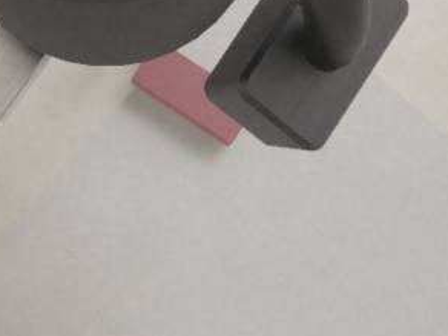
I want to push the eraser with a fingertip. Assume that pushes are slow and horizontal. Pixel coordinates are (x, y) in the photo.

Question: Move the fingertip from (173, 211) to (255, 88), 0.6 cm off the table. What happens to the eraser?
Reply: It slides, and turns counterclockwise by about 50° (seen from above).
